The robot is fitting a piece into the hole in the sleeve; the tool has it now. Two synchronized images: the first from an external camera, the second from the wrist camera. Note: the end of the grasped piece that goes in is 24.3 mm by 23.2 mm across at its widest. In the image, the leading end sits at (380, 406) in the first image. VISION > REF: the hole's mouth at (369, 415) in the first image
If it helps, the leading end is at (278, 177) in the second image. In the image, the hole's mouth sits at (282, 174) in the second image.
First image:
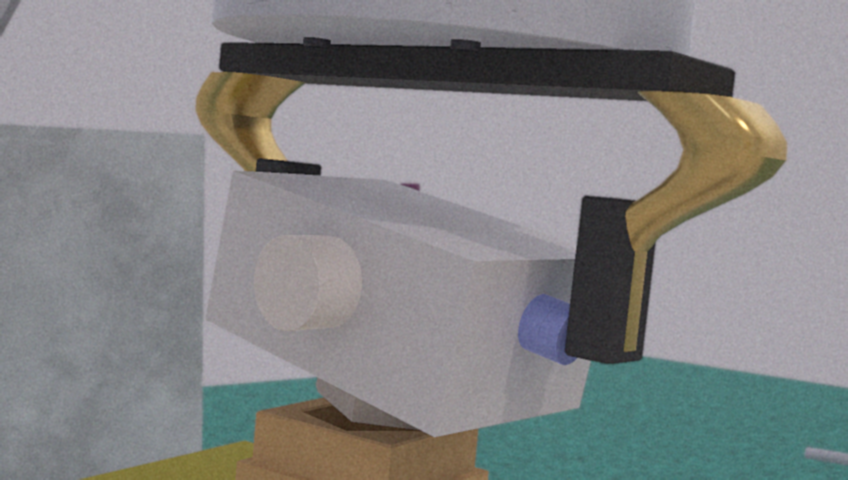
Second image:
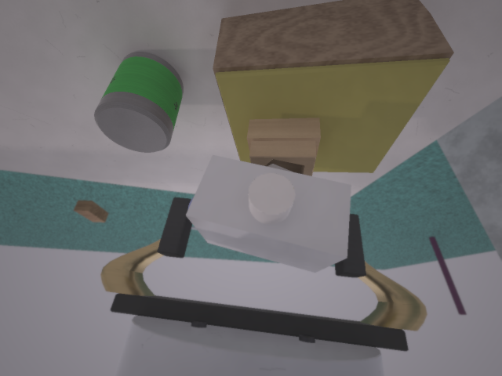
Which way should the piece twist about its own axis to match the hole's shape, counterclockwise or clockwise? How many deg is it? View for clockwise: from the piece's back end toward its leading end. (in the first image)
7° counterclockwise
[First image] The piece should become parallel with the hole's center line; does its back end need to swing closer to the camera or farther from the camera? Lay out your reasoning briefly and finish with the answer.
If it were straight, the piece would be seen about 77° from end-on
It's seen about 71° from end-on
Its back end leans 77 - 71 = 6° closer to the camera, so its leading end points farther from the camera
Final answer: farther
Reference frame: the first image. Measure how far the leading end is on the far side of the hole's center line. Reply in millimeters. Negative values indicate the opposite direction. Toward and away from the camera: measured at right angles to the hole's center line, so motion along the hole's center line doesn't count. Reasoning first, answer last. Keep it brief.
The first image: leading end at (380, 406), hole at (369, 415)
The second image: leading end at (278, 177), hole at (282, 174)
Let g be the gap along the axis, d the offset away from the first image's camera, and s the offset to the right in the first image
s ≈ 1.9 mm
In the first image it looks 1.8 mm out along the axis: 0.97 g + 0.23 d = 1.8
In the second image it looks -1.9 mm across the axis (right is positive): 0.59 d - 0.8 s = -1.9
Solving: g = 2.0 mm, d = -0.6 mm
Final answer: -0.6
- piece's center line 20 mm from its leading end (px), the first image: (403, 304)
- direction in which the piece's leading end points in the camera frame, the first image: [-0.21, 0.96, 0.17]
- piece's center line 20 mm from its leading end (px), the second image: (269, 212)
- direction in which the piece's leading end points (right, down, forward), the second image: [0.26, -0.85, 0.45]
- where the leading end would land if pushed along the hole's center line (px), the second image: (278, 174)
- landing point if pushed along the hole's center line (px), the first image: (379, 417)
